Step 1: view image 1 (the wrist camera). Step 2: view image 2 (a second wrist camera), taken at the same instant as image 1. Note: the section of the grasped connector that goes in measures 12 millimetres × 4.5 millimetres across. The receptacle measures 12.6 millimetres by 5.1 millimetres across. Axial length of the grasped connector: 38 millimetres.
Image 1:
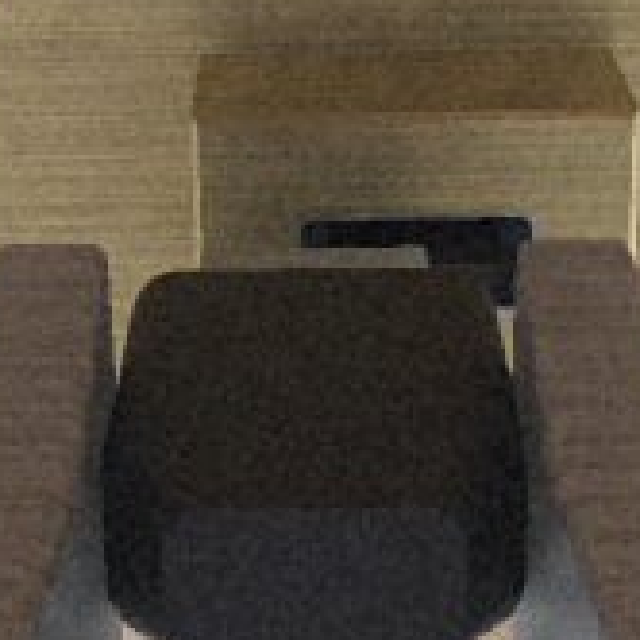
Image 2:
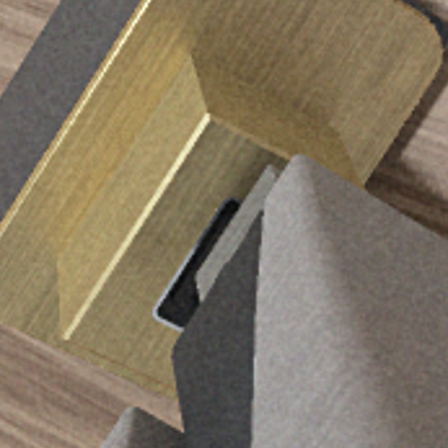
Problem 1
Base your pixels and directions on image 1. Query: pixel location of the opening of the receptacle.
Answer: (416, 264)
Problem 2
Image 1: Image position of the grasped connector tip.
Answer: (314, 287)
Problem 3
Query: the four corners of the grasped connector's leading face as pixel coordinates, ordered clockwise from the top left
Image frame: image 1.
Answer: (200, 247), (426, 245), (426, 326), (203, 328)
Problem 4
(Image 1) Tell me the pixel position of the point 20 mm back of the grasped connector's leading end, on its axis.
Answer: (315, 422)
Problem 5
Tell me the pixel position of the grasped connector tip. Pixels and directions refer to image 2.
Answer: (252, 231)
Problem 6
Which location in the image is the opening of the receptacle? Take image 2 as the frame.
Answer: (216, 268)
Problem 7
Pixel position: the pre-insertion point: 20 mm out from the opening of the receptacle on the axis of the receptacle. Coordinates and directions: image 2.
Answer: (246, 389)
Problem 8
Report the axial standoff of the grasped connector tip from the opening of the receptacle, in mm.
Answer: 3.1 mm
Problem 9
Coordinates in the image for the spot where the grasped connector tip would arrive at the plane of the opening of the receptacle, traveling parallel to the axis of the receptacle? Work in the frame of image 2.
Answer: (248, 215)
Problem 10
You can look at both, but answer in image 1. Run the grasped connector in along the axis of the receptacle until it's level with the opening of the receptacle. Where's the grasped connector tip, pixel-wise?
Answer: (314, 270)
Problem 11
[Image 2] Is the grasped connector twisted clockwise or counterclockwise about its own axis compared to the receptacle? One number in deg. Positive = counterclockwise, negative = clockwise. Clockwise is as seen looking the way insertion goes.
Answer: 0
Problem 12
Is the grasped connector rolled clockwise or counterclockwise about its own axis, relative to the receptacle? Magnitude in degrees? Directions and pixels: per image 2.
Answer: 0°
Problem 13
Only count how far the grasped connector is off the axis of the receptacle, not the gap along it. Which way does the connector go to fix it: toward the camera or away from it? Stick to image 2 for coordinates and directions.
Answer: Away from the camera, 4.1 mm.
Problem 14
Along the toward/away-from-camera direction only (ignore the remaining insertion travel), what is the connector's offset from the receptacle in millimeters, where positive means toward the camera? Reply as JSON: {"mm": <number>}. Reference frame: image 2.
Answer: {"mm": 4.1}
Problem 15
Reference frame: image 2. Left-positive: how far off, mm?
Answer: -3.9 mm
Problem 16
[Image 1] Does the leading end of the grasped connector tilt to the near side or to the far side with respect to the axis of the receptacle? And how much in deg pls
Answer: 0°
